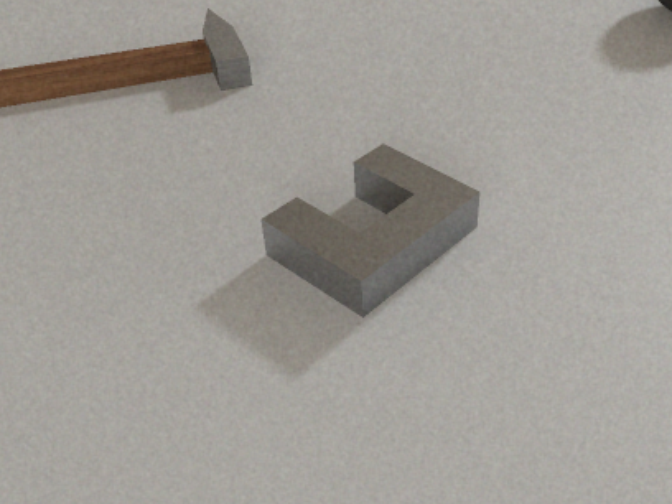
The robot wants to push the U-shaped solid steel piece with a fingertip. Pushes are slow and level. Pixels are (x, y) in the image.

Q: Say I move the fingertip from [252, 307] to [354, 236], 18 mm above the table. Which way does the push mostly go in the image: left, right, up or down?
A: right

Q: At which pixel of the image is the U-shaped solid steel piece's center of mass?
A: [381, 227]

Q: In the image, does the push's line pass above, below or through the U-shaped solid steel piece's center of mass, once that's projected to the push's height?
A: Through it

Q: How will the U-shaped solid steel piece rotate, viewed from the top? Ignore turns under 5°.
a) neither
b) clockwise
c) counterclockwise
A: a
